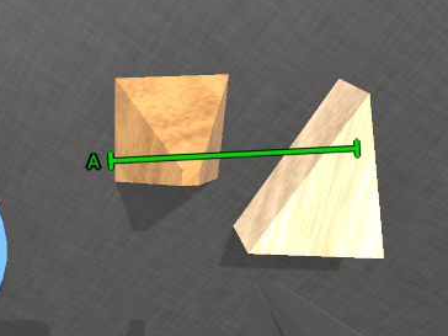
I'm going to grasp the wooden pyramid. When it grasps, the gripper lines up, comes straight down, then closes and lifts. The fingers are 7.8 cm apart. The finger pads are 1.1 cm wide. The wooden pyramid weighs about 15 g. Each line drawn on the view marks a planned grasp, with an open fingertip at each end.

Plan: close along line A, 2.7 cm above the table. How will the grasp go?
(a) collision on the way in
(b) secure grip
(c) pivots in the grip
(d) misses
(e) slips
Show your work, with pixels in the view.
Open fingertips: [110, 160] and [357, 148]
Way in: clear.
The fingers overlap it by 1.5 cm from their tips.
Width at the pads: 1.7 cm
Once gripped, the pads press on it about 20° from head-on.
Weight: about 15 g
Center of mass: [174, 142], 0.1 cm horizontally from the middle of where it's gripped
The pads can hold that.
Answer: b
